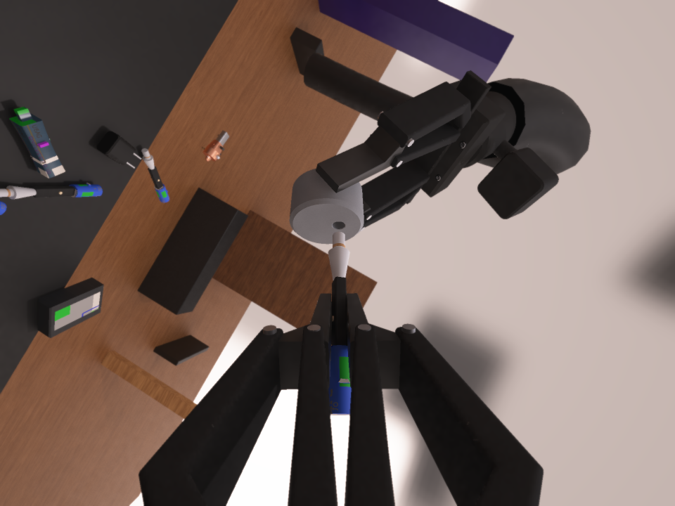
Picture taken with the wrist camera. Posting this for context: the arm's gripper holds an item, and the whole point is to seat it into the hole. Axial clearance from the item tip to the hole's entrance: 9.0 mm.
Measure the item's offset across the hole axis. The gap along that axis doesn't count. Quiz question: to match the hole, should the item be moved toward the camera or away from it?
Away from it
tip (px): (338, 234)
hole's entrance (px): (338, 225)
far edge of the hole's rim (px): (338, 229)
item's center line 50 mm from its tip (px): (339, 323)
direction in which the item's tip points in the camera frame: [0.00, -0.86, 0.51]
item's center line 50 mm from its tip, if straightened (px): (339, 323)
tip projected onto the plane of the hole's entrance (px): (338, 221)
